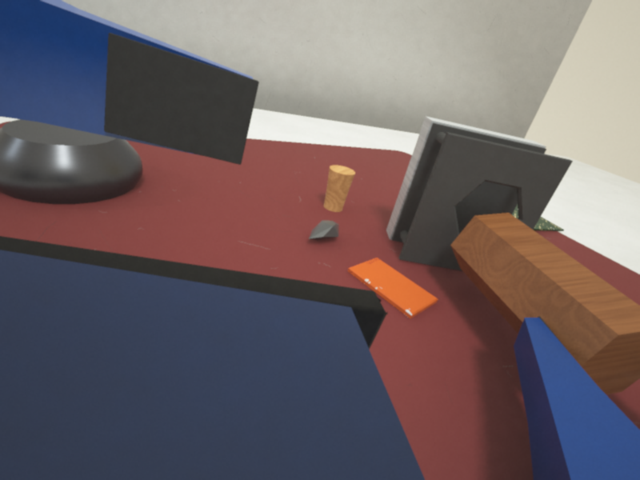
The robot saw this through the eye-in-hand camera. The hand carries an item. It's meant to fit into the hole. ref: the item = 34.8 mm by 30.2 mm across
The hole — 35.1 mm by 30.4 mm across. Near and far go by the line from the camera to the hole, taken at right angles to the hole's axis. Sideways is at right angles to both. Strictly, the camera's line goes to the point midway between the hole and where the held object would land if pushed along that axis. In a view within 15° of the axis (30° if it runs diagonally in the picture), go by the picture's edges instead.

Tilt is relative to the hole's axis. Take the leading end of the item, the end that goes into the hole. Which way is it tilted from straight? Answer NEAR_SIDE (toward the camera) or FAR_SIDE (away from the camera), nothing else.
NEAR_SIDE
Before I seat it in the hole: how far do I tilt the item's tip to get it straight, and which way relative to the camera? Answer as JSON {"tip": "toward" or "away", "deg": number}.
{"tip": "away", "deg": 9}
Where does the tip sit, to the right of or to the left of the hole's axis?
left
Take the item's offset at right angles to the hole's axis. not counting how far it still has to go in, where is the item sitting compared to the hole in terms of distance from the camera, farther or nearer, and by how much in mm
farther, 3.1 mm
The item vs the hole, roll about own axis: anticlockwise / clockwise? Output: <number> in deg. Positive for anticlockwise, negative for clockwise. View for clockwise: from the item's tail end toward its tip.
12
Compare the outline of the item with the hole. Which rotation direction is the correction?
Clockwise
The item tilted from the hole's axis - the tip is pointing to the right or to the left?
left
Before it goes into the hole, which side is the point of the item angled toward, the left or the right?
It's angled toward the left.
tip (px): (483, 241)
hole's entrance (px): (488, 213)
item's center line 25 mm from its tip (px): (517, 272)
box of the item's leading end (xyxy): [451, 213, 515, 268]
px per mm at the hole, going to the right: 2.2
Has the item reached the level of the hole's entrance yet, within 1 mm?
no
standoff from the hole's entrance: 11.6 mm
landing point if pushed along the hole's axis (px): (474, 230)
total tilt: 10 degrees
